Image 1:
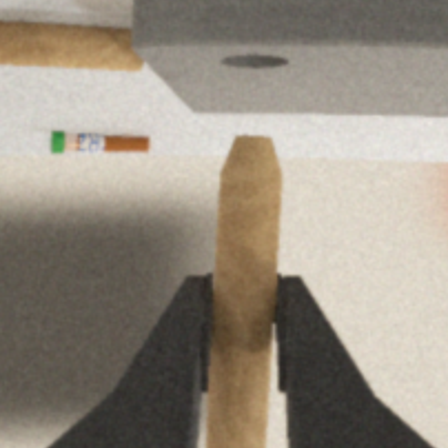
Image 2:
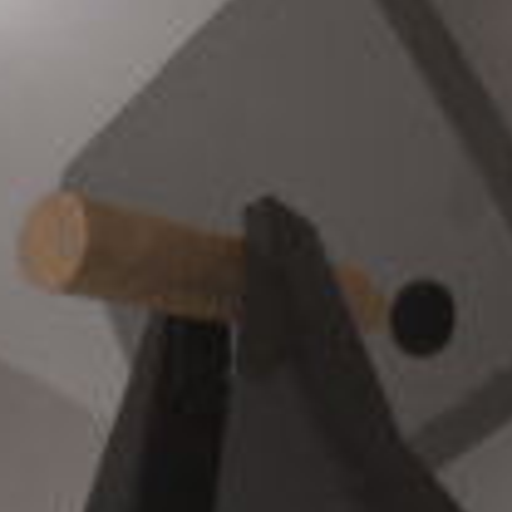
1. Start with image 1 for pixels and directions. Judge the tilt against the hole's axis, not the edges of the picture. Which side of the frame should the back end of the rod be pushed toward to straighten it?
Right
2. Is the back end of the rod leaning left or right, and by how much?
Left, 2.8°
